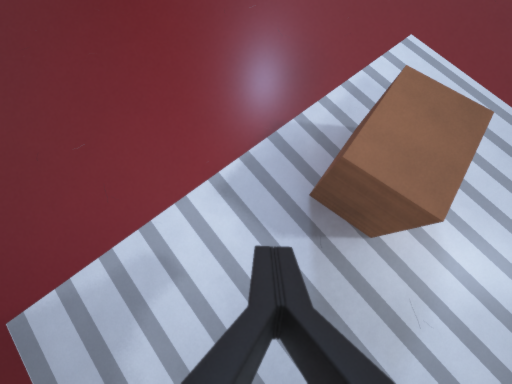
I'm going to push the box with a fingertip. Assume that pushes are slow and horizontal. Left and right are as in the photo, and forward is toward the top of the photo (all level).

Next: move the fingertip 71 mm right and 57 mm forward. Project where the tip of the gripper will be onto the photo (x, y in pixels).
(412, 140)

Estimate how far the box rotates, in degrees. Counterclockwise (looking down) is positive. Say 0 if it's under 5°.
0

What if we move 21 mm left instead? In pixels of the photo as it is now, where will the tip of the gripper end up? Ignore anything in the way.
(218, 261)

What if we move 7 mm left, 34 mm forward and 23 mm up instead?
(258, 156)
